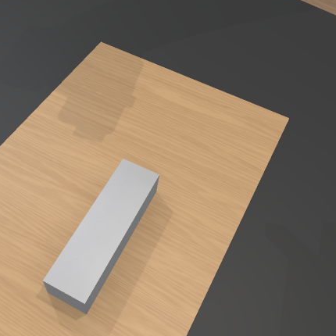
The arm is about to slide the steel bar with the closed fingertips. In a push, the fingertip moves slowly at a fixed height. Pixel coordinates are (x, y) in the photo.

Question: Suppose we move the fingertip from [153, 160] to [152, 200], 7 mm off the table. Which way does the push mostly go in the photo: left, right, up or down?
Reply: down

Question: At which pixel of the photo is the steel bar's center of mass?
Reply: [106, 231]

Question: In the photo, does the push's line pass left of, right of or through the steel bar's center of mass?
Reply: Right of it

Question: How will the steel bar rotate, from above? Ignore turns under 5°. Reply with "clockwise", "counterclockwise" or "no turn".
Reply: clockwise
